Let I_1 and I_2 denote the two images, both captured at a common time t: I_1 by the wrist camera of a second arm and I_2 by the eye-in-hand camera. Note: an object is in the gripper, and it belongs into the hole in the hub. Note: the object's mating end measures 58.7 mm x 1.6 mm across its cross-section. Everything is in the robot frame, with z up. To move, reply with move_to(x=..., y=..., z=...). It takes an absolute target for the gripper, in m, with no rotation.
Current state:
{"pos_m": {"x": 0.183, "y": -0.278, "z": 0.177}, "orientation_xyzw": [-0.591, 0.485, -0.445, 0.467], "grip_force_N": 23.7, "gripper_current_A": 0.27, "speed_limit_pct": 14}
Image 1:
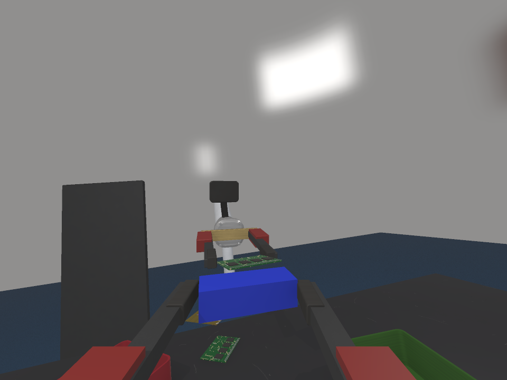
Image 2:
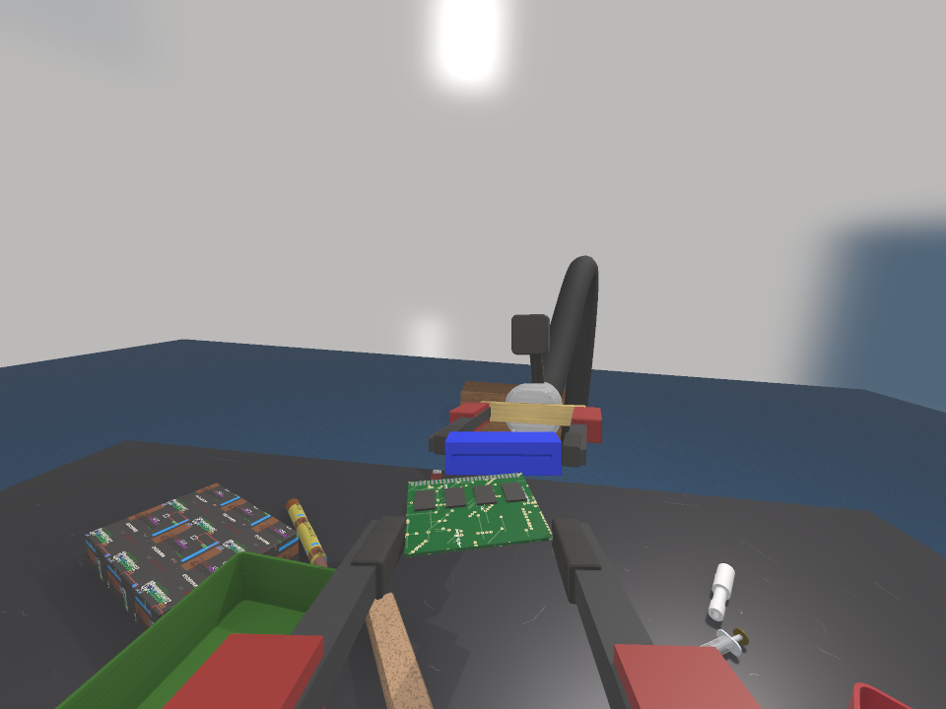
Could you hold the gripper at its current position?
move_to(x=0.183, y=-0.278, z=0.177)
